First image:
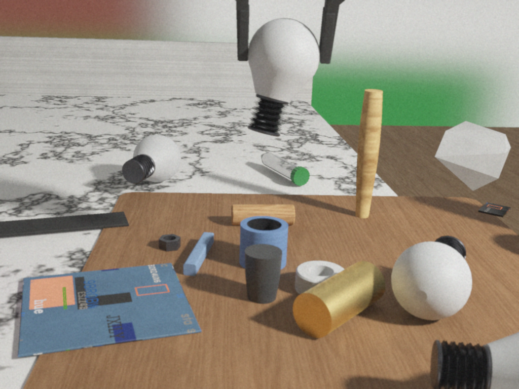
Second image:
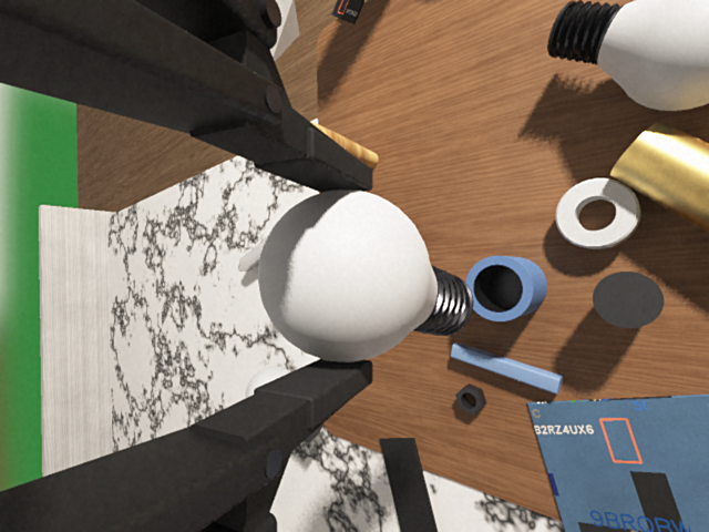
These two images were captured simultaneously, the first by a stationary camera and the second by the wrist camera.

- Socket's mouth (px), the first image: (264, 224)
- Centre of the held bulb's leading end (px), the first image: (263, 132)
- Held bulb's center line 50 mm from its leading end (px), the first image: (281, 65)
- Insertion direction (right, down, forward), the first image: [-0.03, 0.95, 0.32]
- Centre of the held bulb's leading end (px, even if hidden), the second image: (445, 305)
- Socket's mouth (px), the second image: (497, 288)
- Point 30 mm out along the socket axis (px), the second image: (476, 291)
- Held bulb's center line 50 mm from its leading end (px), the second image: (360, 280)
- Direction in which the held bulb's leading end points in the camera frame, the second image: [0.73, 0.22, 0.65]
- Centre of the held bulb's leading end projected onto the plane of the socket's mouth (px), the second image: (504, 295)
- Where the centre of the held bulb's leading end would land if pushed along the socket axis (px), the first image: (259, 226)

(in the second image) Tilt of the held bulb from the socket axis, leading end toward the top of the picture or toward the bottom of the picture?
Down

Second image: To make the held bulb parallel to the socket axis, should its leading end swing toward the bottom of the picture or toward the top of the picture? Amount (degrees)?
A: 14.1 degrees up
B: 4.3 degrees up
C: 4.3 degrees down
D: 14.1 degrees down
A

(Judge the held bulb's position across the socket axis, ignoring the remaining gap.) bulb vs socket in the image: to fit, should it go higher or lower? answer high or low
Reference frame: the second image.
high

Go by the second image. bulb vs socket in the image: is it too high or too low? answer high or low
low

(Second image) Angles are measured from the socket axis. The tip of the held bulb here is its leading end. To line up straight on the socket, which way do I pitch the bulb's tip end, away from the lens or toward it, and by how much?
Away from the lens, 4.7°

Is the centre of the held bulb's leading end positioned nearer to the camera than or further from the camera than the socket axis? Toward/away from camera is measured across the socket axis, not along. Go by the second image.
Nearer

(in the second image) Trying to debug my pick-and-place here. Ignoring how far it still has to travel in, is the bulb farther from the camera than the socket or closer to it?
Closer

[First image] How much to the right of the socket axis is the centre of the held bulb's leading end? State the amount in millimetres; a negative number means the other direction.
-3.3

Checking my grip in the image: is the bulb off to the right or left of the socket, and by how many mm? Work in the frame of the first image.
Left, 3.3 mm

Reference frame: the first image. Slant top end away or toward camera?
toward

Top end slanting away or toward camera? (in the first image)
away
